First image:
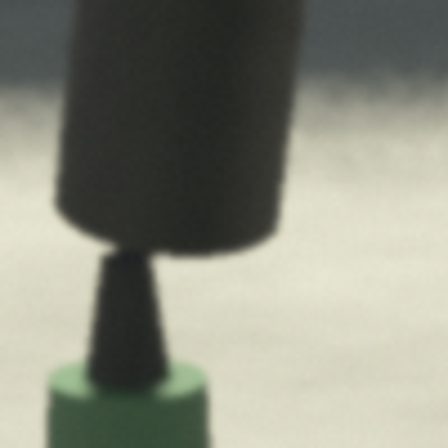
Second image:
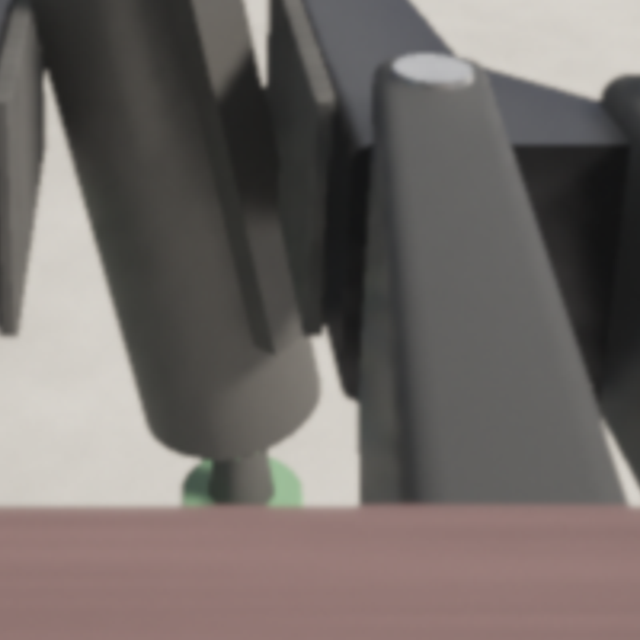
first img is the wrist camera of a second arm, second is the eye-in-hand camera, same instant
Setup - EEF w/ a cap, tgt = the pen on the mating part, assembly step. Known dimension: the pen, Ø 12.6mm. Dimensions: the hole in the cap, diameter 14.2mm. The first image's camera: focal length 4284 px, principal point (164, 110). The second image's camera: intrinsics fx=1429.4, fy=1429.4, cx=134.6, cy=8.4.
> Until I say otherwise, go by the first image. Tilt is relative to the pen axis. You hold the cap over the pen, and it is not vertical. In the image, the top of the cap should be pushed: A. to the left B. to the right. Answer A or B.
A
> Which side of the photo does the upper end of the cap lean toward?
The right.
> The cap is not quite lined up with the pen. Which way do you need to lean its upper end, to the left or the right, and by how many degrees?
To the left, 6°
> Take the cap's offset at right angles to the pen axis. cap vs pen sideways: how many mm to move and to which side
2.8 mm, left
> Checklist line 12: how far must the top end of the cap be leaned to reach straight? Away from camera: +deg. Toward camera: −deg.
9°
